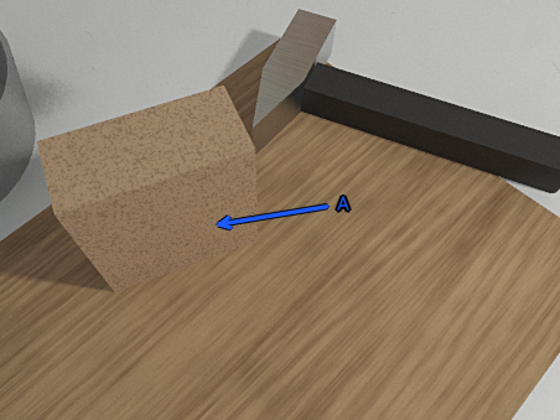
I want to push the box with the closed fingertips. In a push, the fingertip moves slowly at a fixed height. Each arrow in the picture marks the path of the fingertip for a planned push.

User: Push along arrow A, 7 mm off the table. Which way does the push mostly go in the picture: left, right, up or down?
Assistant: left

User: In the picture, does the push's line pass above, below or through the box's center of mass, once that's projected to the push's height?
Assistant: Through it

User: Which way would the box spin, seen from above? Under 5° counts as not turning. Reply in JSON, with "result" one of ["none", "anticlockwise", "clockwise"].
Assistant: {"result": "none"}
